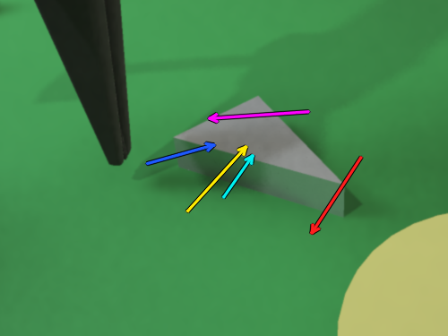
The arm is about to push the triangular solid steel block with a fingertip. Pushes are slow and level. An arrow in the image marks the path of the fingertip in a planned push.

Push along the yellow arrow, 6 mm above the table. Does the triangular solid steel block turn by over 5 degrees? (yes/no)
yes
